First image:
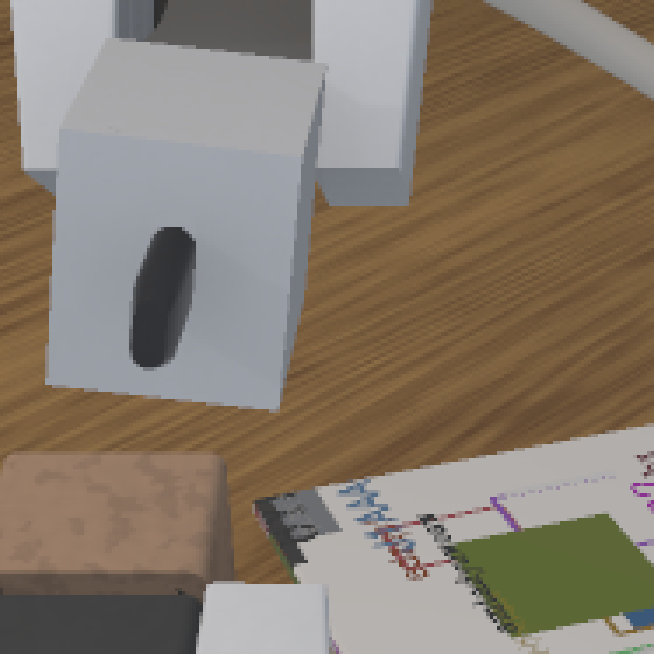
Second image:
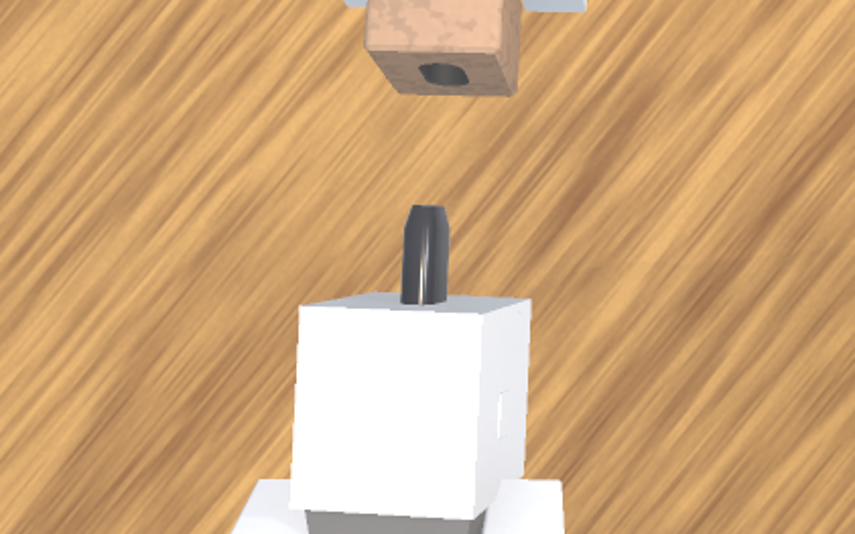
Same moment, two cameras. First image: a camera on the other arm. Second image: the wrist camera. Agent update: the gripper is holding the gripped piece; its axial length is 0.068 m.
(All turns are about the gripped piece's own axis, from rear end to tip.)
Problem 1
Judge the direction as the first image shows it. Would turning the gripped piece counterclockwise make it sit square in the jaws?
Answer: yes
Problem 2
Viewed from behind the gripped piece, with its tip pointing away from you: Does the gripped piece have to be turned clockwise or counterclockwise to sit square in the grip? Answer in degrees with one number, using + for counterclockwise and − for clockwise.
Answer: -7
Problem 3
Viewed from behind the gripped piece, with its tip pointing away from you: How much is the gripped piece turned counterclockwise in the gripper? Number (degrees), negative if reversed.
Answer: 7
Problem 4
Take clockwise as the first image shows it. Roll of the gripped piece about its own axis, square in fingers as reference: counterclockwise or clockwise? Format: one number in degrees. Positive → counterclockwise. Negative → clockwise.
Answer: -7
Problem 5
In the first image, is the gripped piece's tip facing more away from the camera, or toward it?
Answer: toward
